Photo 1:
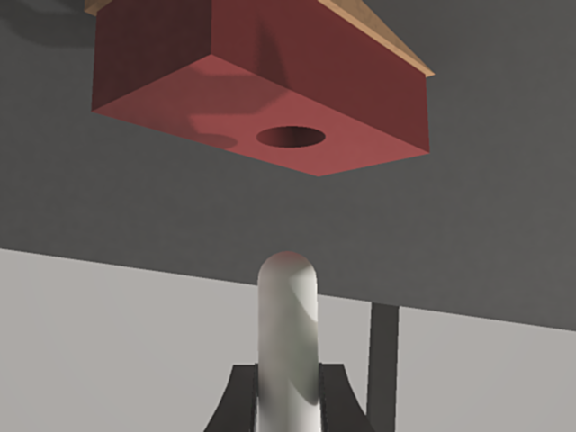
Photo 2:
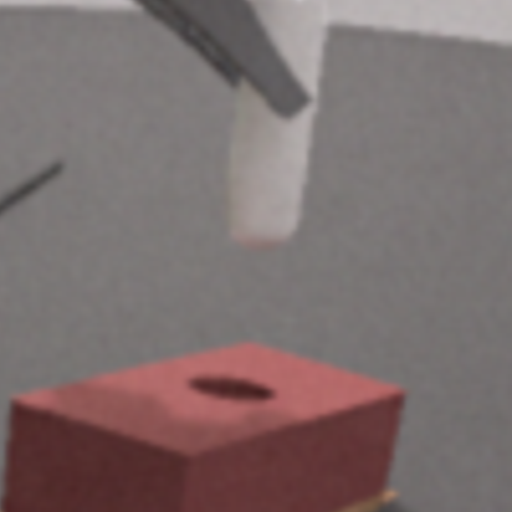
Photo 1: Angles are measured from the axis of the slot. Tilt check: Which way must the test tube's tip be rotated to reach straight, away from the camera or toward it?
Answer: The tip must be rotated 2° toward the camera.
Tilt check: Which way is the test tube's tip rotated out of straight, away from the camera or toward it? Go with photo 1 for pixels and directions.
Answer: The tip is rotated 2° away from the camera.
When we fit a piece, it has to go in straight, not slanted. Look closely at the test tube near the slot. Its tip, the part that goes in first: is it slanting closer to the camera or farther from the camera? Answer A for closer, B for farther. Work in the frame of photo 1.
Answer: B
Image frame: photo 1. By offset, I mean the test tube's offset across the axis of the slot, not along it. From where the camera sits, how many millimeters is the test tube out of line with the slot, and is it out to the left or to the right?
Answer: 1.4 mm, to the left
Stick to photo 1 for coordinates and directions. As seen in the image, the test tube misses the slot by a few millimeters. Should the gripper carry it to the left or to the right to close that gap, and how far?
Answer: To the right, 1.4 mm
